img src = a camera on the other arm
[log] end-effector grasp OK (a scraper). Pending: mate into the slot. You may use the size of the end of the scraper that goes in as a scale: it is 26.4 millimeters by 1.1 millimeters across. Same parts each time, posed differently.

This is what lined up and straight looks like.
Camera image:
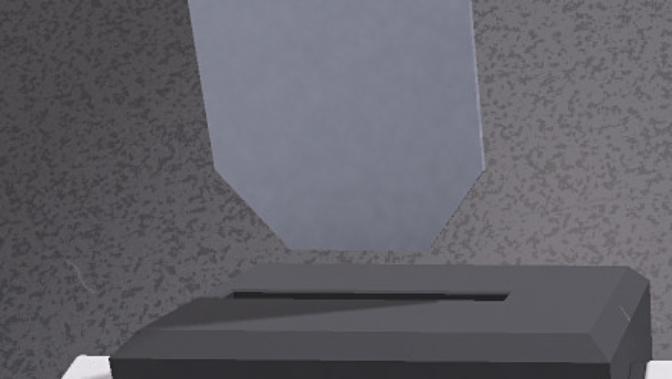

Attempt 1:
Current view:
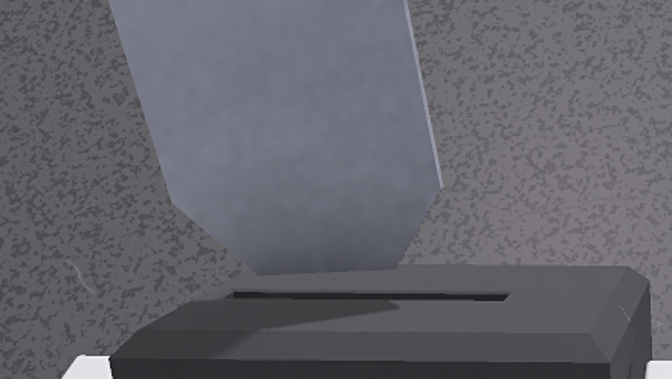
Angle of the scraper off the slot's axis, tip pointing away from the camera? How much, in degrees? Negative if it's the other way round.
7
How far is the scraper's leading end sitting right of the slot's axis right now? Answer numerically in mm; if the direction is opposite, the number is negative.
-3
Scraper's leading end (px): (327, 271)
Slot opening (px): (365, 294)
